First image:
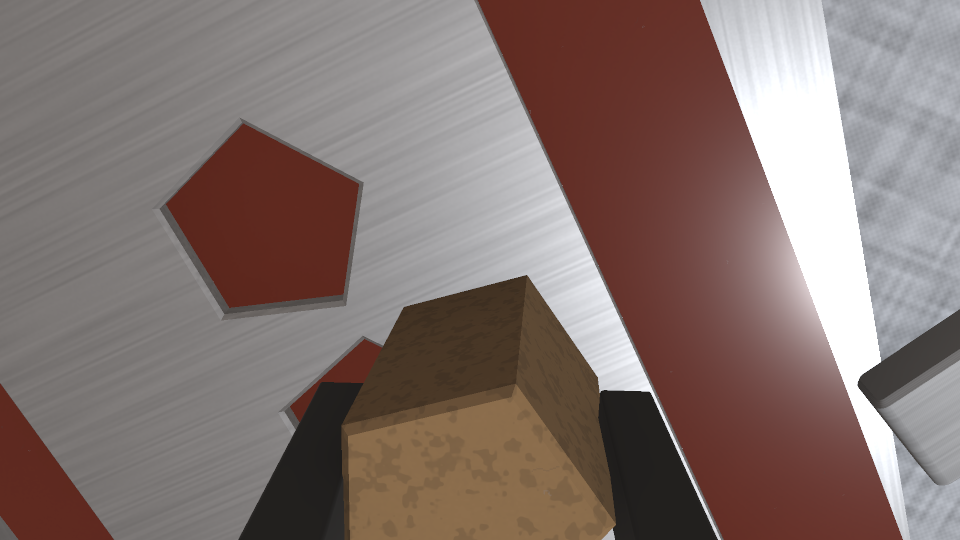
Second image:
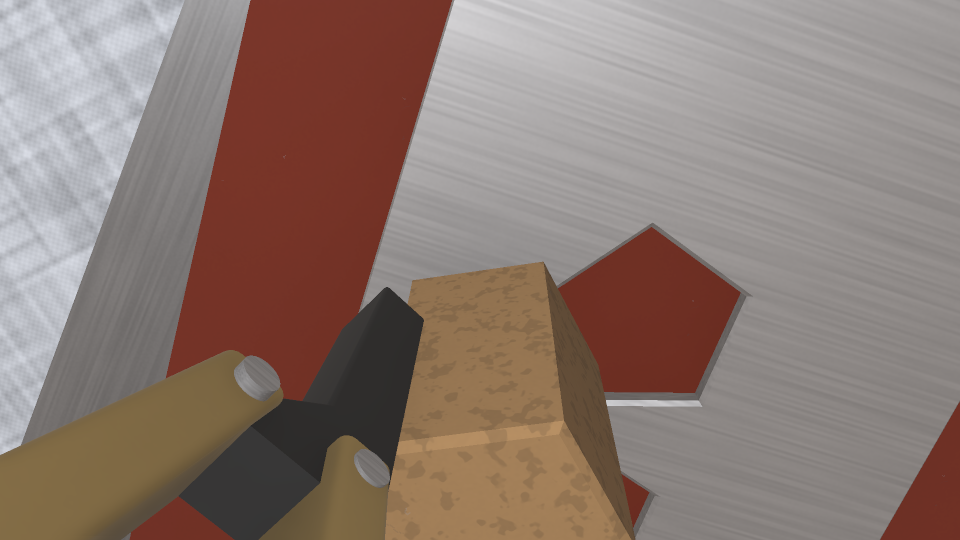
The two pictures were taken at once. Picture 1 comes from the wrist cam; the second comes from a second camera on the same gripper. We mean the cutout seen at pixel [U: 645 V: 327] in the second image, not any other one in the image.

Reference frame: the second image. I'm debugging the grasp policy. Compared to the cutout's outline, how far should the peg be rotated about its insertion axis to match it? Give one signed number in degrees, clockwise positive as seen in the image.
-27°
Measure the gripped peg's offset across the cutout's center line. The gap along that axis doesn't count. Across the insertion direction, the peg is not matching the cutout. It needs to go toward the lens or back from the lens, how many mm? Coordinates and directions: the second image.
Back from the lens, 7.8 mm.
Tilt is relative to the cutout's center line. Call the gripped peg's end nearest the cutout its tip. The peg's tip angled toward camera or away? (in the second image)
toward
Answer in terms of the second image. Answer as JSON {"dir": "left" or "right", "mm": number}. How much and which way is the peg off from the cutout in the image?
{"dir": "left", "mm": 30.9}
